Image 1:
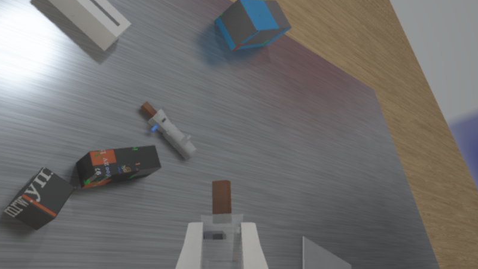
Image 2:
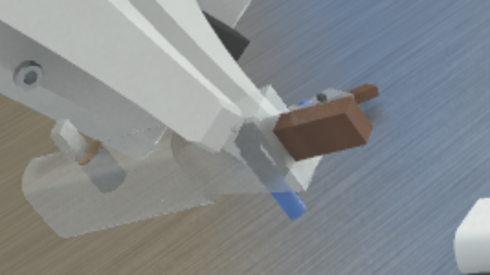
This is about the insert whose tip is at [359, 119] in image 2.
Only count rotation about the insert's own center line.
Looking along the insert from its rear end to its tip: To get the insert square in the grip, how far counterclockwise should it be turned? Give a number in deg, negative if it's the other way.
-25

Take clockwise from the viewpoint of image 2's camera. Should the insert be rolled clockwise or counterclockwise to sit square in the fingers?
Counterclockwise

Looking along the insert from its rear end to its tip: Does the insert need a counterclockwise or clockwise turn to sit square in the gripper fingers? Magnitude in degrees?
Clockwise, 25°

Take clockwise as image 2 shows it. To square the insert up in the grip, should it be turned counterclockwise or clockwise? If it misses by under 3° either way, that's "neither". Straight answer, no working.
Counterclockwise
